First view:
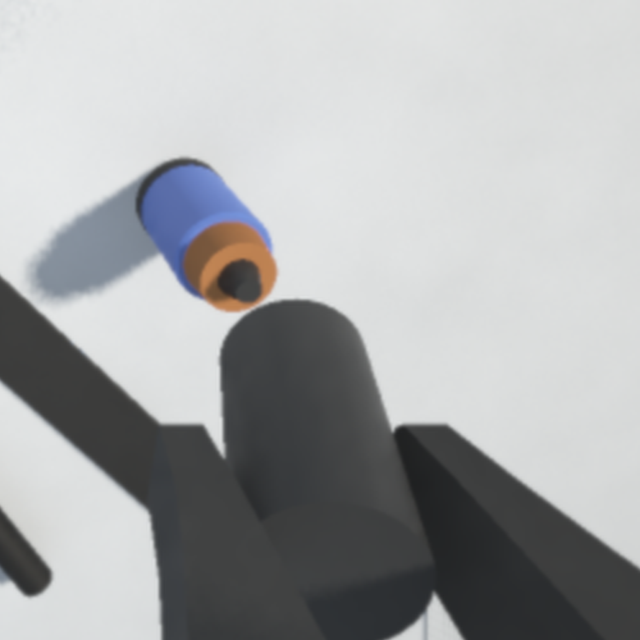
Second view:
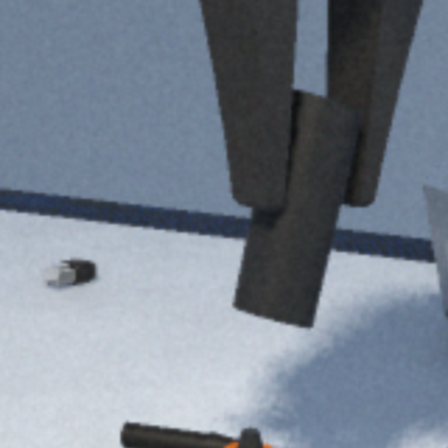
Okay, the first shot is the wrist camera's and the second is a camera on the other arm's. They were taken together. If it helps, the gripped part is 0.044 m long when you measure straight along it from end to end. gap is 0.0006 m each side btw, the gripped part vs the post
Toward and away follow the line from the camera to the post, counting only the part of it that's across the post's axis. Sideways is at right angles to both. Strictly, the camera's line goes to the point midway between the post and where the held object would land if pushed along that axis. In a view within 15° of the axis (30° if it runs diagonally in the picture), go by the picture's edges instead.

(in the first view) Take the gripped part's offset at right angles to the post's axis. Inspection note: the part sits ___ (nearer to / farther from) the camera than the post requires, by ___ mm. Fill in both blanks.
Nearer to, 5 mm

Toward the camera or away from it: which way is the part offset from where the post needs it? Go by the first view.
Toward

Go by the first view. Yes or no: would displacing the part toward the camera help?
No

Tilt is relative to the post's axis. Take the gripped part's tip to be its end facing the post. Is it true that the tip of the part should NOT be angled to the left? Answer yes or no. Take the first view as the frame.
no

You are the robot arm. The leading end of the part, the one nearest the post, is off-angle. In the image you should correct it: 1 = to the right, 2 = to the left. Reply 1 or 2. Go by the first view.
2

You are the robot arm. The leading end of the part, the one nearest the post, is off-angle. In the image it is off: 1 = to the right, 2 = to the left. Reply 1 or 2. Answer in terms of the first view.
1

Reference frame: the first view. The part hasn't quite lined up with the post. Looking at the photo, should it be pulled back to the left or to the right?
It should be pulled back to the right.

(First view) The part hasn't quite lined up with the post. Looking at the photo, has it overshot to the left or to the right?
It has overshot to the left.

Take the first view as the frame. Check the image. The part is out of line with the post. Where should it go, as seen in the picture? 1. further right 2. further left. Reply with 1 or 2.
1
